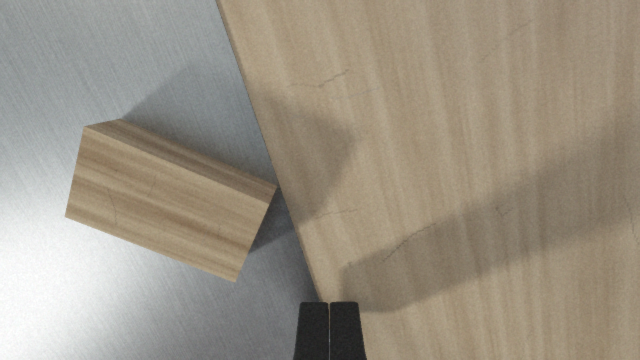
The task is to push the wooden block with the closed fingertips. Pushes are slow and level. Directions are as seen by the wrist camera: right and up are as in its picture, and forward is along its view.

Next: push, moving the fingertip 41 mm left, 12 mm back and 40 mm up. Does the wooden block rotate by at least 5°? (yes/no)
no

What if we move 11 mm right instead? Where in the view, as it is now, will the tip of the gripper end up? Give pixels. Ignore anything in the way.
[358, 324]
